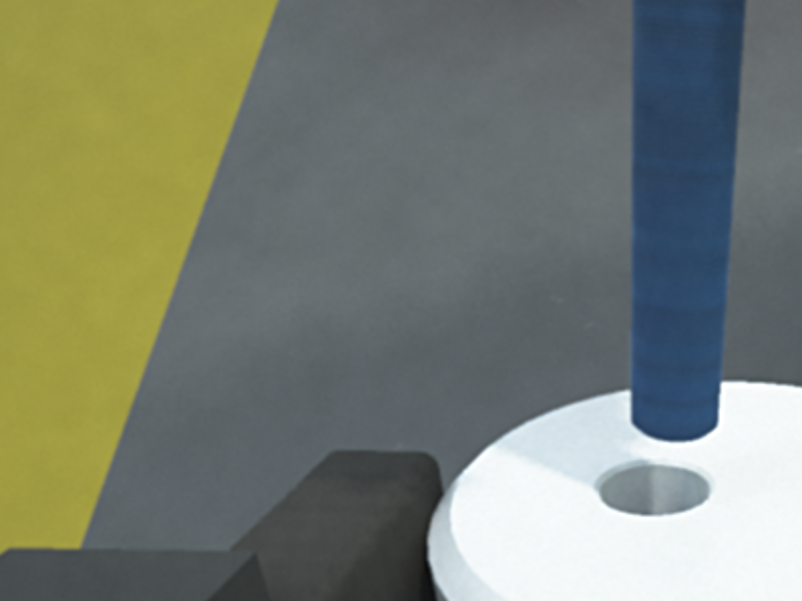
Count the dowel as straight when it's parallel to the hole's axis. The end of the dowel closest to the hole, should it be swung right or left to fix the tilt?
It should be swung right.

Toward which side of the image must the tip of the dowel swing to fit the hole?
Right

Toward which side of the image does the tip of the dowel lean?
Left

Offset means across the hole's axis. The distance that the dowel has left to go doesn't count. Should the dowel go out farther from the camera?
Yes

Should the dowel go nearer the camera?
No

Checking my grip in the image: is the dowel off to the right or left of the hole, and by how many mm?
Right, 1.7 mm

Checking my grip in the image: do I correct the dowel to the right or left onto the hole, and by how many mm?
Left, 1.7 mm
